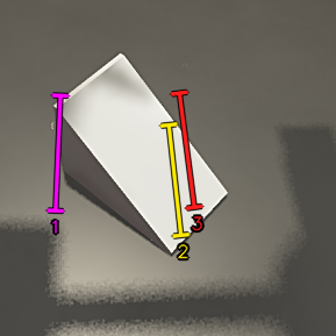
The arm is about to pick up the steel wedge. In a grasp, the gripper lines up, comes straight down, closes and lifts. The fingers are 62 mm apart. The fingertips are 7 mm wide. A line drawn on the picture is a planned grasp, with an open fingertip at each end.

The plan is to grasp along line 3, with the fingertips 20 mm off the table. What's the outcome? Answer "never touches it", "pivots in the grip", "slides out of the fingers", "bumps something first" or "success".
slides out of the fingers
